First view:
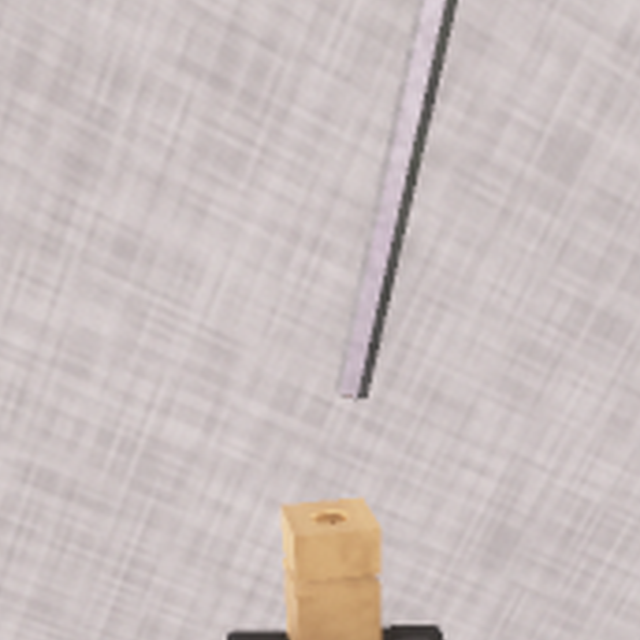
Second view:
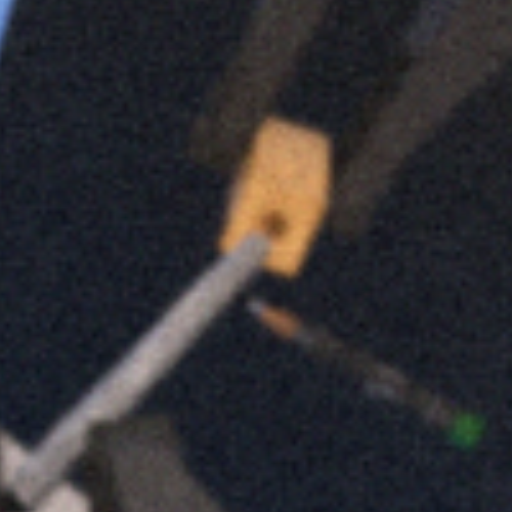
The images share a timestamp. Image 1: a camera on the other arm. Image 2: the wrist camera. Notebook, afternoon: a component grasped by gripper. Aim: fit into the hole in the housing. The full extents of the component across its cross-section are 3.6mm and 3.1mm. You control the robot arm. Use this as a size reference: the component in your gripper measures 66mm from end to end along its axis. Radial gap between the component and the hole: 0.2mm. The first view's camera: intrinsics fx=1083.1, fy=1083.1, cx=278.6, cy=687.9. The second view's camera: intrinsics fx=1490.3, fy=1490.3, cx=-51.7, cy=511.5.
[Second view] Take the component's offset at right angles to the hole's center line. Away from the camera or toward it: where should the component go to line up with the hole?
Away from it

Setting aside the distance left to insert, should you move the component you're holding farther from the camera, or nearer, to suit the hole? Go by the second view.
Farther

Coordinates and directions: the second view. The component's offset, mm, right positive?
-1.4 mm

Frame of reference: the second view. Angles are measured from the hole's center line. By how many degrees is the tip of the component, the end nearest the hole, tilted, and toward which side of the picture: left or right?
15° to the right
